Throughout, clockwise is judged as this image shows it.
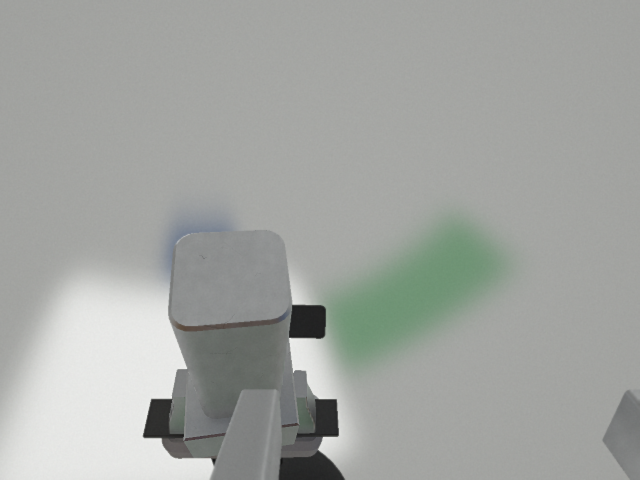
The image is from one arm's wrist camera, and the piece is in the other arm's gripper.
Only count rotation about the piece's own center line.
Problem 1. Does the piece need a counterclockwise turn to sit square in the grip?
No
